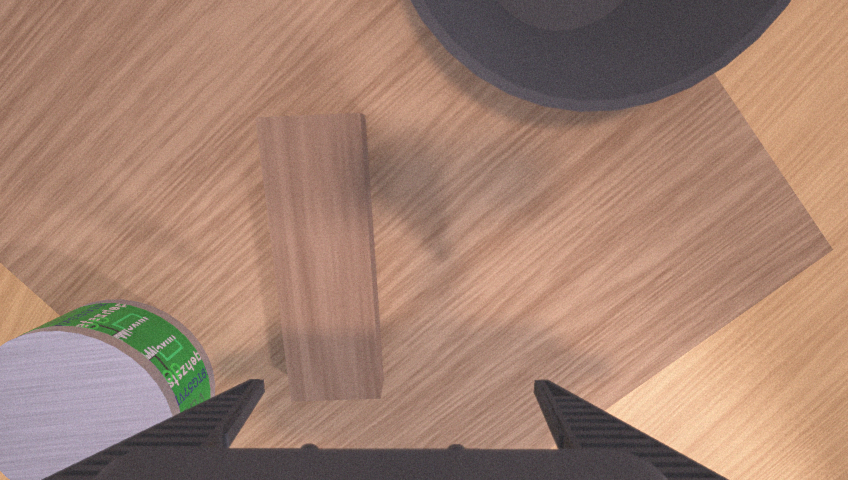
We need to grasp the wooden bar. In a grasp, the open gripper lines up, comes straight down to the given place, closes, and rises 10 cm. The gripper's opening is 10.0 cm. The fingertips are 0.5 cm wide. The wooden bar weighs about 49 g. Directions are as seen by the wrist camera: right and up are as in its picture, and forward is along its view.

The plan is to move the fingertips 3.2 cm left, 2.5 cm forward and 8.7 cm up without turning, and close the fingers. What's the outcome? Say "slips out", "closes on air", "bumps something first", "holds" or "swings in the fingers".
holds
